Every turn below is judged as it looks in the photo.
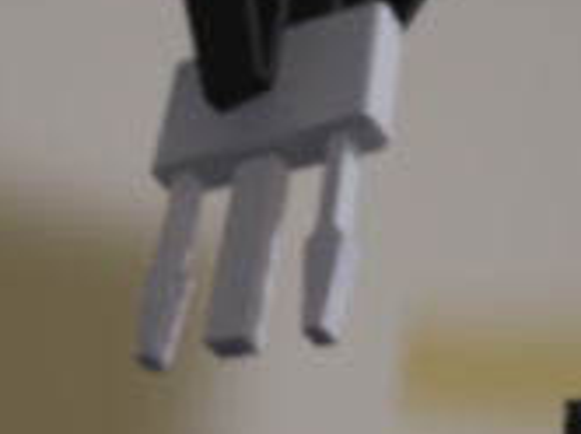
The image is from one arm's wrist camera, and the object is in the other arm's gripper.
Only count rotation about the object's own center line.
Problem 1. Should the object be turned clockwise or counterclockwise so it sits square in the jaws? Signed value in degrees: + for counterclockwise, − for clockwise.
+9
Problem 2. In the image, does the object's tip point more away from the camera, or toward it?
toward
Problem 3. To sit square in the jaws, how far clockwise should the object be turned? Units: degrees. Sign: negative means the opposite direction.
-9
